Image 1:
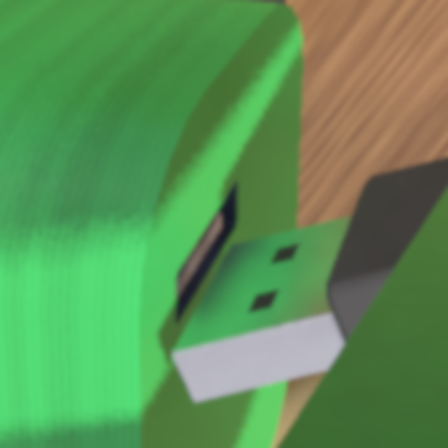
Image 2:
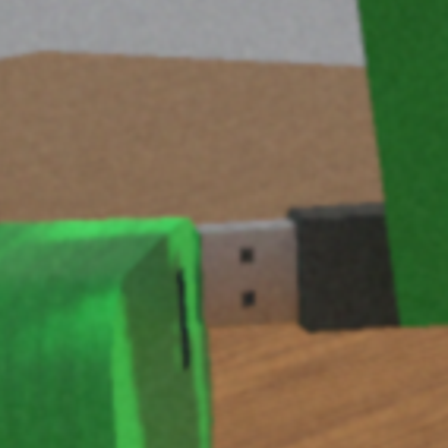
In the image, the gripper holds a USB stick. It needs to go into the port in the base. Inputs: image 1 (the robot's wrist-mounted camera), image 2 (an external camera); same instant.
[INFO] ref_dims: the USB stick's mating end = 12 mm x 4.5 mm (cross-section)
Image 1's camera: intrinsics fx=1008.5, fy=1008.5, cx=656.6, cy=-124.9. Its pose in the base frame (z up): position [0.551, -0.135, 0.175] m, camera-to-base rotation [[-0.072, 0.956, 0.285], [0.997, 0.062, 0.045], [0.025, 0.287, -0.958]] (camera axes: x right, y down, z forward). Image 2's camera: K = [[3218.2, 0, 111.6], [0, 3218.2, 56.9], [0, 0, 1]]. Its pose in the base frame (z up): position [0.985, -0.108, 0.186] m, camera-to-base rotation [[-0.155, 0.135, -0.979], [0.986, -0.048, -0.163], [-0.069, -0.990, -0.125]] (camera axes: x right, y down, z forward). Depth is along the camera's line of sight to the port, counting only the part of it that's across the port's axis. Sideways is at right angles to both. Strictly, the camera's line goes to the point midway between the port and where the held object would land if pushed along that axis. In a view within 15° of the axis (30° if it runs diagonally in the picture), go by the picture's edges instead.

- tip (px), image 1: [212, 319]
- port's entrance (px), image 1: [208, 247]
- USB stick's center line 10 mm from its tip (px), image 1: [340, 287]
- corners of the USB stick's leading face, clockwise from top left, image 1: [229, 243], [248, 289], [192, 405], [168, 354]
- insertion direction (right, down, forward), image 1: [-0.99, -0.12, -0.06]
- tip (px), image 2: [197, 277]
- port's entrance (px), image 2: [183, 319]
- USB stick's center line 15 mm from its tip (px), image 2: [319, 268]
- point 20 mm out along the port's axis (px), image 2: [346, 315]
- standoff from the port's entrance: 2.4 mm
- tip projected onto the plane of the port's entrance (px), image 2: [177, 277]
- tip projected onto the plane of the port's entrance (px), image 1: [179, 316]
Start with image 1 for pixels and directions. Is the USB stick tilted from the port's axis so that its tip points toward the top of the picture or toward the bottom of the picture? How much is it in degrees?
17° down
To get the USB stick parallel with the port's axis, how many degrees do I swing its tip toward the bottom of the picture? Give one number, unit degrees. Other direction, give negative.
-17
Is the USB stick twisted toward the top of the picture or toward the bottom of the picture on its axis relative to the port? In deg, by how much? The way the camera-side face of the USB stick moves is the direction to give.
0°
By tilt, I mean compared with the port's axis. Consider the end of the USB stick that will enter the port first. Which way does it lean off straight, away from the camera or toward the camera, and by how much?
Away from the camera, 13°
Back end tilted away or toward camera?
toward
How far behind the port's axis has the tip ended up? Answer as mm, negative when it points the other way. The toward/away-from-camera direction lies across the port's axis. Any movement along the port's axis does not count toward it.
-3.0
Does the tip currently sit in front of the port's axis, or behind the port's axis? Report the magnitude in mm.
3.0 mm in front
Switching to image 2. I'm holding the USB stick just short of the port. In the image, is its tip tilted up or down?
Down
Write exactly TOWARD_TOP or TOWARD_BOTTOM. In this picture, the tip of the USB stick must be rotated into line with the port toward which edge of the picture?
TOWARD_TOP
